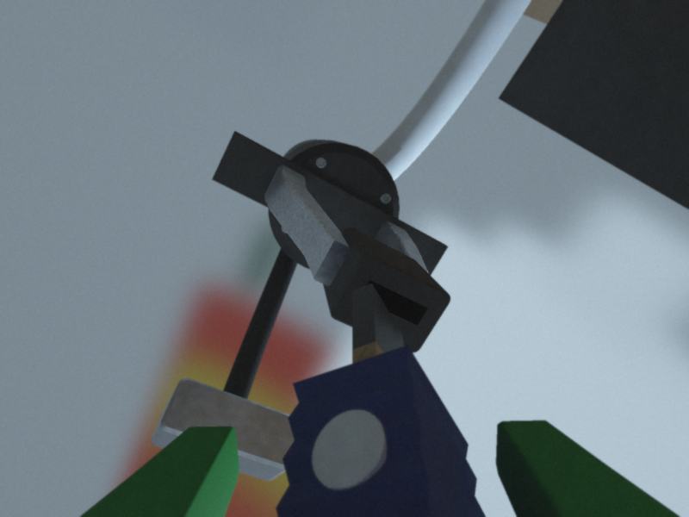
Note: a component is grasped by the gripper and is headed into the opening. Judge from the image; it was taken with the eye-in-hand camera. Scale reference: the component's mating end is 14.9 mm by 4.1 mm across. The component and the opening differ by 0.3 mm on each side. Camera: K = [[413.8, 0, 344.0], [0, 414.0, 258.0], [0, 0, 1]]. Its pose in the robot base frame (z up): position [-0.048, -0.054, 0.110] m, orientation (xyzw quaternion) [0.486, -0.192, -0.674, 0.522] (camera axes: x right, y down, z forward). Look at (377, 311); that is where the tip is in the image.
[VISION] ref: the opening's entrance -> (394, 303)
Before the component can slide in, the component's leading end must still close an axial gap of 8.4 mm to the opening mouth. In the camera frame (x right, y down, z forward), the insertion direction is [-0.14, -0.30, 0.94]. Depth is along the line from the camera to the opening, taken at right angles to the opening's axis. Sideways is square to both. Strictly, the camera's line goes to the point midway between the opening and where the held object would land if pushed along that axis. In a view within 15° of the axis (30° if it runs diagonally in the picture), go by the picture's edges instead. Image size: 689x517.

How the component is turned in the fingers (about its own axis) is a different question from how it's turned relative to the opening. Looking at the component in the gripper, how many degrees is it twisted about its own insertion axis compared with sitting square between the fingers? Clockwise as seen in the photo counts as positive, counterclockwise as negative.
-24°
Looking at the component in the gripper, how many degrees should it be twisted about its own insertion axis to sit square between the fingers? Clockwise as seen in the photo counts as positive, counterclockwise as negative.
24°
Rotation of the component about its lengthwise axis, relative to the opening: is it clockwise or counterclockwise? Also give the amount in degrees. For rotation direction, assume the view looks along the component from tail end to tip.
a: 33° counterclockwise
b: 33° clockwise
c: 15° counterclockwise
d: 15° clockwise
b
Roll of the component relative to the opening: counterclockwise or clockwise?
Clockwise
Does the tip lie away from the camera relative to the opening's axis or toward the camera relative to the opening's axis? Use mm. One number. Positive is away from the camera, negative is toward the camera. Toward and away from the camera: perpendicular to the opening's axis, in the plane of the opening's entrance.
-5
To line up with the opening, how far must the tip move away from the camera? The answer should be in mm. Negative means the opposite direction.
+5
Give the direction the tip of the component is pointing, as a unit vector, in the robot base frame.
[-1.00, 0.01, -0.08]
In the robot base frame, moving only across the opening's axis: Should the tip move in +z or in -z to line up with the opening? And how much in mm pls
-z, 1 mm
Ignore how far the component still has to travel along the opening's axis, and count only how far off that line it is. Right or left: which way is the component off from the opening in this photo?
It's off to the left.
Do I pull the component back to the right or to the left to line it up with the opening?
right
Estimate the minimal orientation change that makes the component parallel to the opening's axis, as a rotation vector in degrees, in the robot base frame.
[0, 20, 0]
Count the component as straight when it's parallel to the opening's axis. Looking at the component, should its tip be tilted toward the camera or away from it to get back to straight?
away
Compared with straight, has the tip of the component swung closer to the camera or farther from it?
closer
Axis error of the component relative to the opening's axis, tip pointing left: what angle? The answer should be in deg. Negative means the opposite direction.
-16
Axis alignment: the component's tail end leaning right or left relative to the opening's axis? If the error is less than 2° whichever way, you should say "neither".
Left
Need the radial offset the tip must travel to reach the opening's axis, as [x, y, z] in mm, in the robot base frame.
[-0.1, -5.9, -0.5]
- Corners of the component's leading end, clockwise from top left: (353, 290), (371, 283), (400, 331), (383, 337)
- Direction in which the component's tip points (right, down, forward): [0.01, -0.58, 0.82]
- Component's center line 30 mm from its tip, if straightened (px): (426, 407)
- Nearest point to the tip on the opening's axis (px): (404, 319)
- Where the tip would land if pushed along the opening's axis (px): (369, 295)
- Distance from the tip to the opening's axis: 6 mm
